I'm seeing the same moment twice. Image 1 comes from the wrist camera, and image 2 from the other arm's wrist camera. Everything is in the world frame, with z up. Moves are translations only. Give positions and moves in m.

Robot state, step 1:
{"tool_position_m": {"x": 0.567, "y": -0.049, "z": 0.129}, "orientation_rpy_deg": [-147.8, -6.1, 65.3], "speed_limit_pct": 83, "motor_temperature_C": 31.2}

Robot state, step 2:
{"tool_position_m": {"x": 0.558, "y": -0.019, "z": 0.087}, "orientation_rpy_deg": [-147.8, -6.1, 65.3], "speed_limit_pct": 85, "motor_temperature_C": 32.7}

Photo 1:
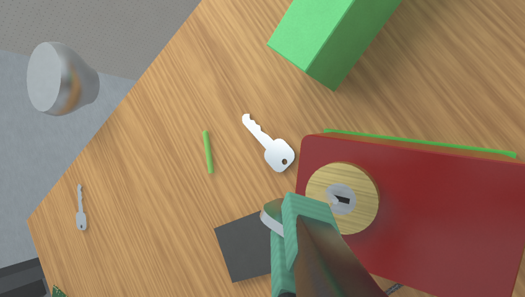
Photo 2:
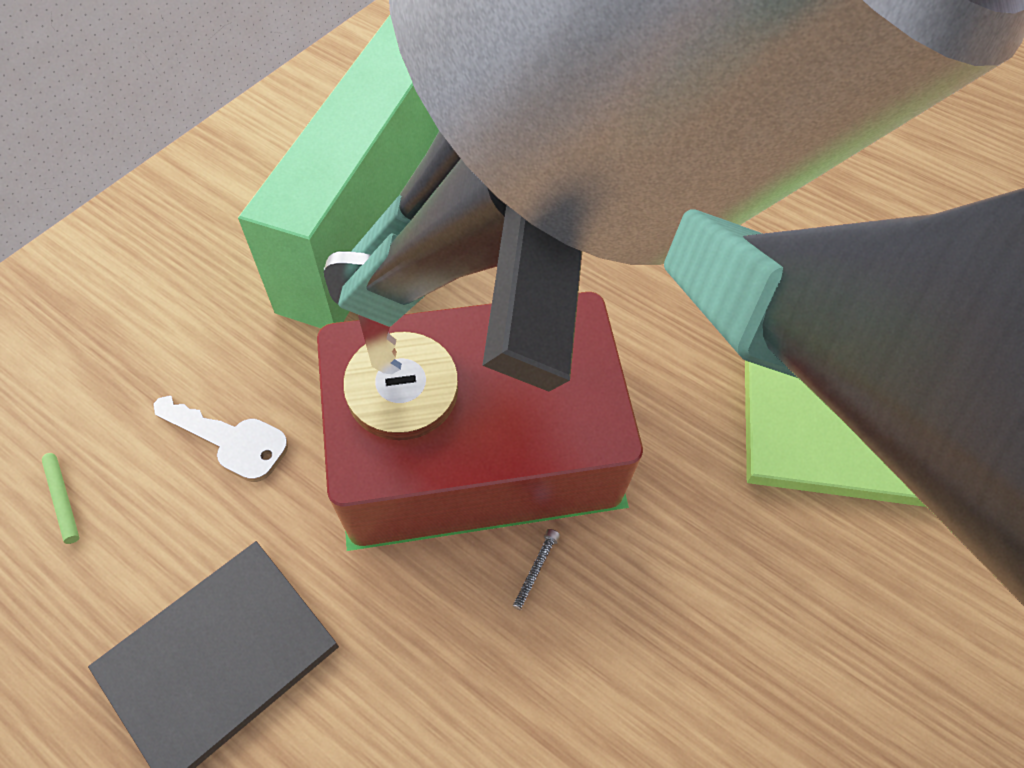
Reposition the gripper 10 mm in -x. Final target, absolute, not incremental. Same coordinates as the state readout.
{"x": 0.548, "y": -0.019, "z": 0.087}

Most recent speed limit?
85%
